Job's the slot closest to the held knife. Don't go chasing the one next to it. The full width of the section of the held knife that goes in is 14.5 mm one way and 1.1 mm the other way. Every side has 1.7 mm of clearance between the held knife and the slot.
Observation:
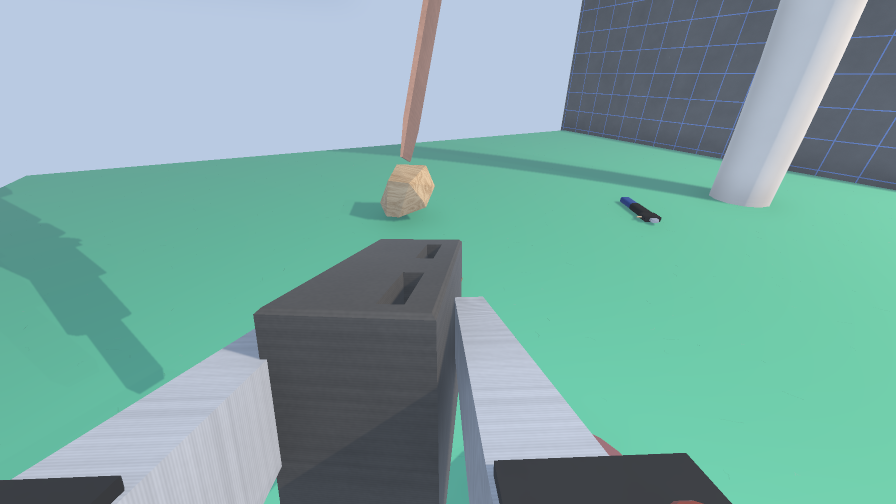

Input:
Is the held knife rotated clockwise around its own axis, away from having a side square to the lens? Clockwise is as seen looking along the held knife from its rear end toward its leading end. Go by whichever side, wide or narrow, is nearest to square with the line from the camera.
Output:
yes
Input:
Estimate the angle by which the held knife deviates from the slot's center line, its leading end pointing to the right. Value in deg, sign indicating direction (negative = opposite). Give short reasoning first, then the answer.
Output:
Leading end at (405, 159)
30 mm back along its center line: (428, 25)
If it were straight, that would be at (400, 19)
The difference has a component of 27.9 px to the right
At about 4.48 px/mm, that's 27.9 / 4.48 = 6.2 mm
Its rear end leans asin(6.2 / 30) = 12° that way, so its leading end points to the left
=> -12
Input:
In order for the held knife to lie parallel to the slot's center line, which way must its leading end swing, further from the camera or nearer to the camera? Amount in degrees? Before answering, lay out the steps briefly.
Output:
If it were straight, the held knife would be seen about 94° from end-on
It's seen about 94° from end-on
Its rear end leans 94 - 94 = 0°
=> 0 degrees
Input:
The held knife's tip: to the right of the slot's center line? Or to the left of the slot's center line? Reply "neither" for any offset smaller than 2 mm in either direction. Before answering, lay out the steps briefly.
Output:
Leading end at (405, 159), slot at (429, 250)
Gap along the axis ≈ 23.4 mm
Pushed straight in, it lands at (408, 253)
Its miss has a component of 21.1 px to the left
Scale that way ≈ 3.81 px/mm
Offset = 21.1 / 3.81 = 5.5 mm
=> left
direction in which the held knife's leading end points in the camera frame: [-0.20, 0.96, 0.17]
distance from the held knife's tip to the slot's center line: 6.5 mm
